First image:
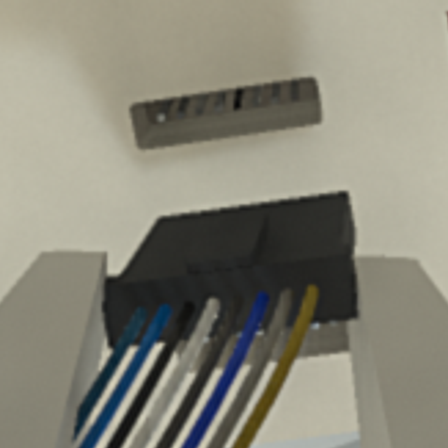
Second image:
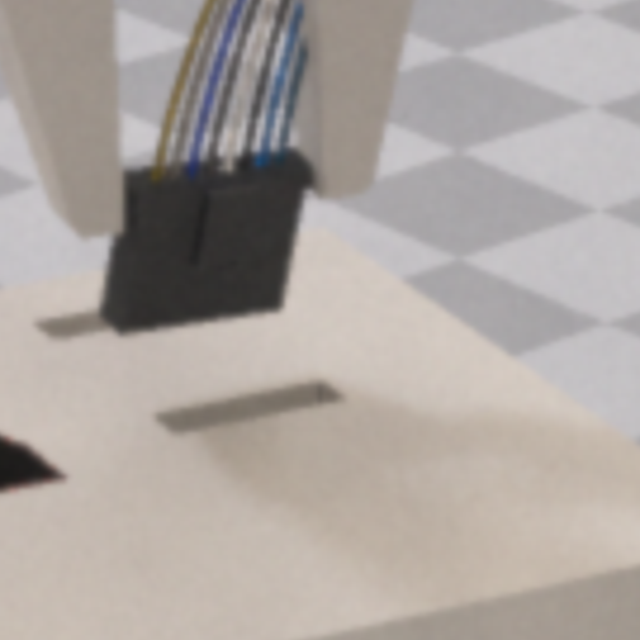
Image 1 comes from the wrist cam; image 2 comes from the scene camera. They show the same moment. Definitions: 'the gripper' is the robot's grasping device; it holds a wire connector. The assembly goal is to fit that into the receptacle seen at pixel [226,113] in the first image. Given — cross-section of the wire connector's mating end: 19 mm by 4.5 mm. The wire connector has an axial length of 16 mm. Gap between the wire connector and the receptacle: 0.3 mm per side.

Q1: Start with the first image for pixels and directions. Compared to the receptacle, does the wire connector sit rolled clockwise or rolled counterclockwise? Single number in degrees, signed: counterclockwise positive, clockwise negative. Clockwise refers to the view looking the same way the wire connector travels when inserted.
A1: 1
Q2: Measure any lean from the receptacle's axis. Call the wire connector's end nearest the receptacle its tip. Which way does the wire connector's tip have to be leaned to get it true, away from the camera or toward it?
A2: Toward
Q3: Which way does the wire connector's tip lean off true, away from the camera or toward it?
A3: Away
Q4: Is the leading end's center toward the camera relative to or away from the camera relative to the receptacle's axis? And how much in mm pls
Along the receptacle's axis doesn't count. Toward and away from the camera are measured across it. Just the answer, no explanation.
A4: Away, 8 mm
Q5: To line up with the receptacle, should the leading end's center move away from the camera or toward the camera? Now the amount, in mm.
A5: Toward, 8 mm
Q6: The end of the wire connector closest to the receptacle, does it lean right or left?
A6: It leans right.
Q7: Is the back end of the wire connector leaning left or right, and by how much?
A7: Left, 6°
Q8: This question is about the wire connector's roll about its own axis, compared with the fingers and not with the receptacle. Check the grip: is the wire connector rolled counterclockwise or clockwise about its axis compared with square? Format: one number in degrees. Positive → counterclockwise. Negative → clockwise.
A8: 12
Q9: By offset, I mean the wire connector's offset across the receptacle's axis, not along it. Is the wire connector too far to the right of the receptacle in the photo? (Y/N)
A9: Y
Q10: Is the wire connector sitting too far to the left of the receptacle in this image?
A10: No
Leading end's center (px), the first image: (255, 226)
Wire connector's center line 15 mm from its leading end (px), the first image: (229, 295)
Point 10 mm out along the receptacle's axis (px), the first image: (216, 157)
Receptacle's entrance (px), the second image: (249, 407)
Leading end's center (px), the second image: (190, 313)
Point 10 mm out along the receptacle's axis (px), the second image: (253, 313)
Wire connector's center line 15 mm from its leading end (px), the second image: (215, 182)
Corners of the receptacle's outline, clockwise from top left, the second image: (149, 415), (322, 380), (348, 399), (174, 434)
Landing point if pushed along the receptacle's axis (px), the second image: (188, 377)
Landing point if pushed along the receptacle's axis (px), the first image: (259, 191)
